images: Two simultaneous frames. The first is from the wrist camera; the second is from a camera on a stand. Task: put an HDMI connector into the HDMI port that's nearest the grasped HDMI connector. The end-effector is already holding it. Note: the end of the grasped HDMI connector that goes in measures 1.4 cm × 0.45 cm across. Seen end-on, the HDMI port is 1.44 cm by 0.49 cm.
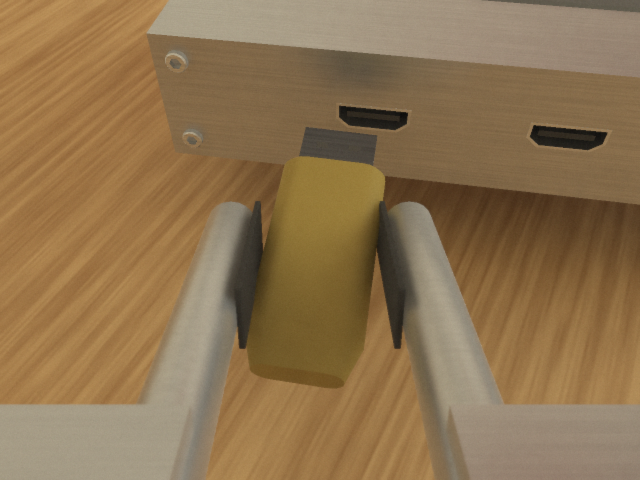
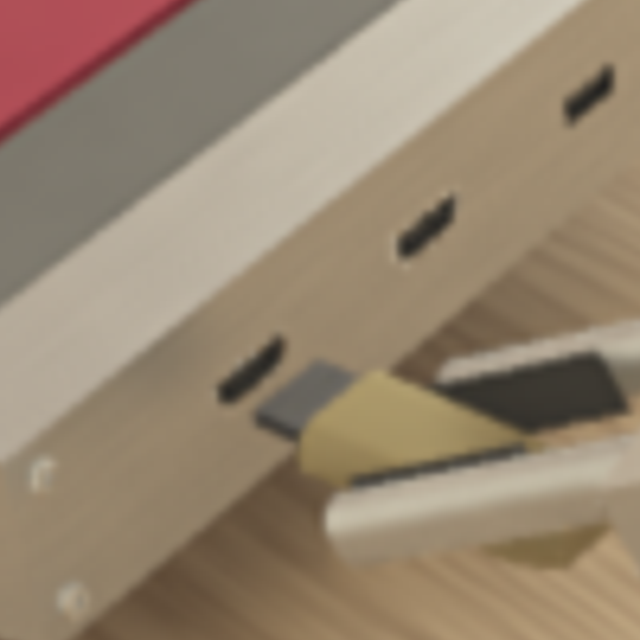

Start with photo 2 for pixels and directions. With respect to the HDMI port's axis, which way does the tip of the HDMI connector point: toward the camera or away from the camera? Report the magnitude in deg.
6.0 degrees toward
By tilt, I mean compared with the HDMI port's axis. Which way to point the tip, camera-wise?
Away from the camera.
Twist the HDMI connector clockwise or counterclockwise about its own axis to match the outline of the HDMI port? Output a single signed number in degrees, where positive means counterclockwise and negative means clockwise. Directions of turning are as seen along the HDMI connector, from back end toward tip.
1.6
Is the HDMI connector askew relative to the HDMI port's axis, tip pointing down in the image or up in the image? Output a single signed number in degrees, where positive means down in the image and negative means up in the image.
-5.8
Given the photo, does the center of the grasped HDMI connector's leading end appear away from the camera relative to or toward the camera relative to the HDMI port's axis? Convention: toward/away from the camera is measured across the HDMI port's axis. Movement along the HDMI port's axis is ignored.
toward
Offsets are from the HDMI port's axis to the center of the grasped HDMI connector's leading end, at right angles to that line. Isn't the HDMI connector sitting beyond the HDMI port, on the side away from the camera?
No
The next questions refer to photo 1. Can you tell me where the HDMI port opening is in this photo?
(372, 118)
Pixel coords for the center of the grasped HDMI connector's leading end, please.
(341, 138)
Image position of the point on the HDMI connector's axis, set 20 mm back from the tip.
(325, 220)
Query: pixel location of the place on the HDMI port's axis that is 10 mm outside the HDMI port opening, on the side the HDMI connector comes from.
(367, 149)
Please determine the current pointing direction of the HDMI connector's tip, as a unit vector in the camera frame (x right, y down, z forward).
[0.16, -0.83, 0.53]
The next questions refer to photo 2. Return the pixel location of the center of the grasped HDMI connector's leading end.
(285, 396)
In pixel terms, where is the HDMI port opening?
(251, 373)
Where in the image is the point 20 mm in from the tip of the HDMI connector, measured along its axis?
(406, 450)
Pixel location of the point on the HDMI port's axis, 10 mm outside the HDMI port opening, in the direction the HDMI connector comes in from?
(309, 391)
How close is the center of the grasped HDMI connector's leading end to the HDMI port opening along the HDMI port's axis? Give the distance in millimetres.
10.7 mm
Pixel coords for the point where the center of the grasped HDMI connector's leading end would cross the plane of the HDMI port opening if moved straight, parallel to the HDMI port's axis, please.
(223, 377)
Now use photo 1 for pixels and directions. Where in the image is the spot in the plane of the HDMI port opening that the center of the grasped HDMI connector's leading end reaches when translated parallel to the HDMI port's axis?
(348, 105)
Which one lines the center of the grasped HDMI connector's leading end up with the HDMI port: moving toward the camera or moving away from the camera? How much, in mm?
2.0 mm away
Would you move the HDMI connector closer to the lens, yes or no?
No
